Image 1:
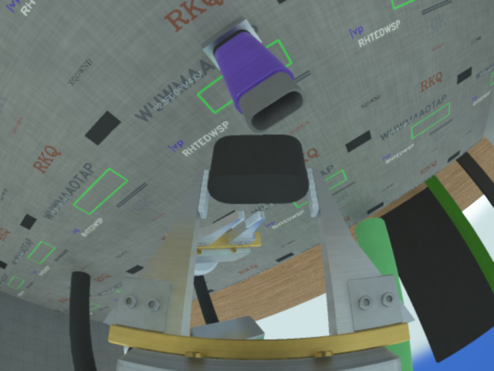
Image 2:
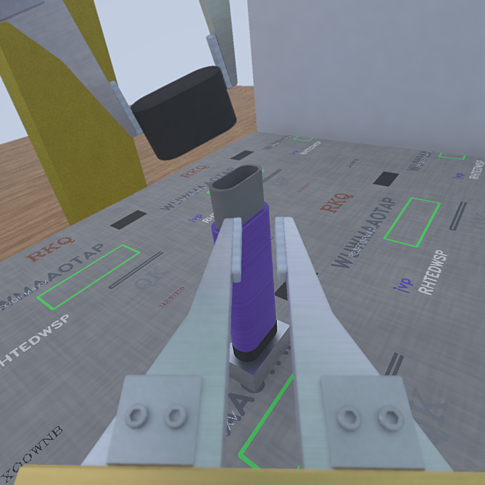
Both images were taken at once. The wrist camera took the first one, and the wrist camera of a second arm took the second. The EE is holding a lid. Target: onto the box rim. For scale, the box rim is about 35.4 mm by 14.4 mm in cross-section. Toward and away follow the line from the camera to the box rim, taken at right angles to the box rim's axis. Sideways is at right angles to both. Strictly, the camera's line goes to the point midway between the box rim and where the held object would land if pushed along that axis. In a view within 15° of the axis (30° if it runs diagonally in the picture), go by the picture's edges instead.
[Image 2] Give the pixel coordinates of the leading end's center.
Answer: (196, 137)

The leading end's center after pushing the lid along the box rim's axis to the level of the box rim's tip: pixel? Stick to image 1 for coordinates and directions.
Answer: (245, 120)

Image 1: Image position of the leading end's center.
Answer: (257, 150)

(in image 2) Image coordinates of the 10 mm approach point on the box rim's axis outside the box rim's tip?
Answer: (233, 158)

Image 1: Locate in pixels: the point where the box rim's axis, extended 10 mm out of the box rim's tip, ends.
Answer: (283, 121)

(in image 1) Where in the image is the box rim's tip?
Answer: (277, 111)

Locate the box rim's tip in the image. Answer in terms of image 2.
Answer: (236, 176)

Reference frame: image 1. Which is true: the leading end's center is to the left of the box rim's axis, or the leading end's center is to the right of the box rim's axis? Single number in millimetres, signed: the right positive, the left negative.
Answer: -18

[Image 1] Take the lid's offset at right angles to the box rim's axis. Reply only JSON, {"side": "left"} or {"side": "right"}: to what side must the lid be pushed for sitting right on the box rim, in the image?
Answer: {"side": "right"}

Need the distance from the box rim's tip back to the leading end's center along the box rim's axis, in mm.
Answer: 25 mm

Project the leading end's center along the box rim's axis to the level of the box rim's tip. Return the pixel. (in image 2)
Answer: (205, 187)

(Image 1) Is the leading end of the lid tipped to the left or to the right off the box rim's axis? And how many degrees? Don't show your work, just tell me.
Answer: Right, 15.0°

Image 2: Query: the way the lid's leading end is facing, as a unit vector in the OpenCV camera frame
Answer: [0.31, 0.68, 0.66]

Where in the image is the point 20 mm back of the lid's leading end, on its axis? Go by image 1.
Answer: (258, 184)

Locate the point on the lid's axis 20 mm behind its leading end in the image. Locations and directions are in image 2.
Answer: (177, 94)

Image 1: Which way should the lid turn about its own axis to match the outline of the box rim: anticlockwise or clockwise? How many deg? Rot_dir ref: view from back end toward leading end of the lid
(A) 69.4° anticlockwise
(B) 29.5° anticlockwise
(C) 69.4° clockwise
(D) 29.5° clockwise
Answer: B

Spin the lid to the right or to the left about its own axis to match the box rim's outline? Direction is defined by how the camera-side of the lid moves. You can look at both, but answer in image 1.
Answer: Left

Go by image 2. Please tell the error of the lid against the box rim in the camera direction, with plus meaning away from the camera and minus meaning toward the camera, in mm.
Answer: -8 mm

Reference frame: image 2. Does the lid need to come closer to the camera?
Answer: No.
